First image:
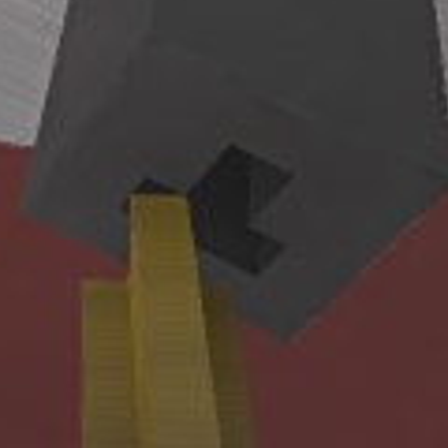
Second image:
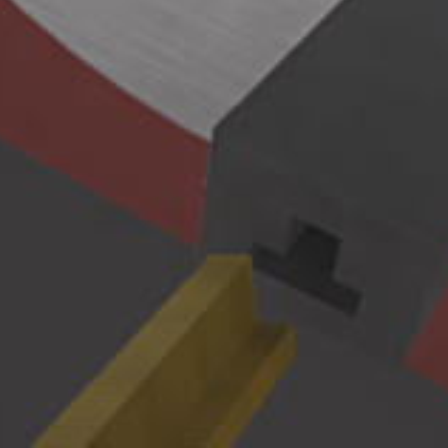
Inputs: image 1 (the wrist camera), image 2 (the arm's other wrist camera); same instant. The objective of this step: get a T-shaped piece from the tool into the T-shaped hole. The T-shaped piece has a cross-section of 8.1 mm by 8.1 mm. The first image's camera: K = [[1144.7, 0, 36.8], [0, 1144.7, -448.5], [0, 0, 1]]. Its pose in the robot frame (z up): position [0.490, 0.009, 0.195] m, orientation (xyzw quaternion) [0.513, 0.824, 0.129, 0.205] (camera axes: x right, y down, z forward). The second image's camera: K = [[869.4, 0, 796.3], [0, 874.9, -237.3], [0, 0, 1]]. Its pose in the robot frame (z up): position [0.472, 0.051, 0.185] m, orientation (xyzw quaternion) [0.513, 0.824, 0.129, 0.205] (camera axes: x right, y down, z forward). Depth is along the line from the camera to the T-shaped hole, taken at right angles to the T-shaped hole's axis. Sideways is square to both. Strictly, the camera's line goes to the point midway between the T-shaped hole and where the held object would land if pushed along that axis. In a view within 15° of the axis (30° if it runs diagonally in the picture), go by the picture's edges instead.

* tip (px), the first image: (156, 257)
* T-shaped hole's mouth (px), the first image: (224, 202)
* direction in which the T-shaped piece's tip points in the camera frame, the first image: [0.03, -0.18, 0.98]
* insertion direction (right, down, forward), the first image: [0.20, -0.42, 0.88]
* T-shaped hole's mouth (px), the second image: (309, 260)
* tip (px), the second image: (238, 302)
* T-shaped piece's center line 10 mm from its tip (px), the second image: (131, 430)
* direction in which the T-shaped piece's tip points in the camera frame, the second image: [0.03, -0.18, 0.98]
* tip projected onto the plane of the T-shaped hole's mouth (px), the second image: (272, 259)
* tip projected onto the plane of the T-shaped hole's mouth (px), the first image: (163, 201)
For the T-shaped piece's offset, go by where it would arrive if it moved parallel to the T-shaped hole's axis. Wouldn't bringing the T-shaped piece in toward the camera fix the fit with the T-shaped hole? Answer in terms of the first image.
Yes
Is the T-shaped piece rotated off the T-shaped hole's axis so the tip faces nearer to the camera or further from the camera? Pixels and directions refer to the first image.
further
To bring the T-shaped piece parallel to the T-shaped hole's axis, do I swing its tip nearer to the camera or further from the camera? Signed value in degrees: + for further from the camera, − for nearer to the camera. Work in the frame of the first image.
-15
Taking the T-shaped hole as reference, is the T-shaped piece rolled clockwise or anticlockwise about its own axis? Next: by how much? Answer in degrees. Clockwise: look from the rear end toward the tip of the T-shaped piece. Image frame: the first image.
24° anticlockwise
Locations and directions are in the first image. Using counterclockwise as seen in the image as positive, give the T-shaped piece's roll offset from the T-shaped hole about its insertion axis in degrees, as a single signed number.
24
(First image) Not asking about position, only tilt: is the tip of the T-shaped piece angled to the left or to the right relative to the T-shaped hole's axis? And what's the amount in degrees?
10° left
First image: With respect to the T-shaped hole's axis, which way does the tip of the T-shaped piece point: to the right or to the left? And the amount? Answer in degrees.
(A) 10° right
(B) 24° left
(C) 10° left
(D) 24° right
C
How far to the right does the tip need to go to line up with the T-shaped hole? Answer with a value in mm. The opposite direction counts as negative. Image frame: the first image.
+3
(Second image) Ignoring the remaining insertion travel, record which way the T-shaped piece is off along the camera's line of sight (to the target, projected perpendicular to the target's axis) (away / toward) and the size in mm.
Away, 3 mm
